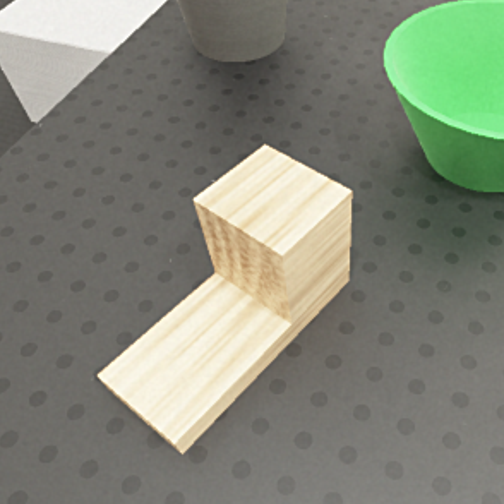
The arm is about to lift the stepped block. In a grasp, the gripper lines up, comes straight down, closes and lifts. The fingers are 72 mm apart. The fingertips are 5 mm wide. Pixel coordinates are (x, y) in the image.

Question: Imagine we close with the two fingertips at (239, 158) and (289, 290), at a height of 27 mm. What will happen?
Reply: A finger hits the stepped block on the way in.
